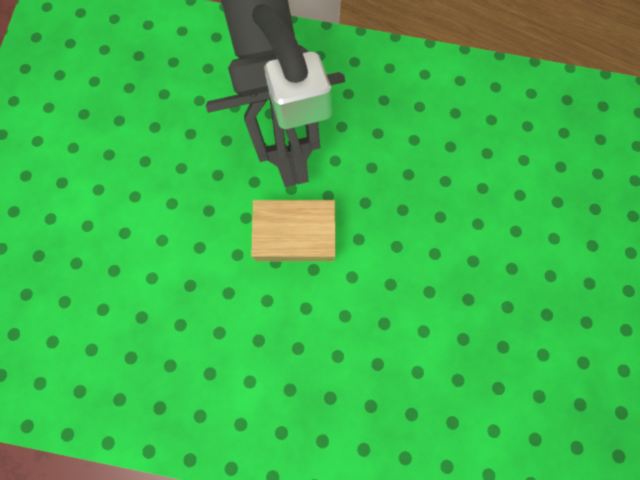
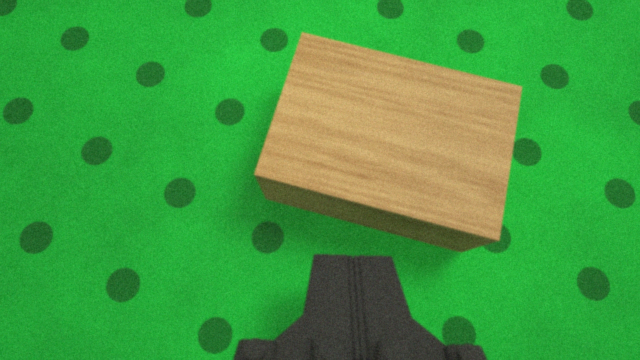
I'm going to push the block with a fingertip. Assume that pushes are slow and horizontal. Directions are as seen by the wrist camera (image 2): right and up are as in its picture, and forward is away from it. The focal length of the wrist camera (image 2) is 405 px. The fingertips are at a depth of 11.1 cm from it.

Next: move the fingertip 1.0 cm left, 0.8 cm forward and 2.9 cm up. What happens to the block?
It slides, and turns clockwise by about 20° (seen from above).

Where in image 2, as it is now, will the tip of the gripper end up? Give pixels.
(313, 174)

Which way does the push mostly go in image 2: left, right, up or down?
up

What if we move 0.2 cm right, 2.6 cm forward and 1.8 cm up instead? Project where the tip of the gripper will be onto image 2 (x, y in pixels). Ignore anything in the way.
(351, 208)
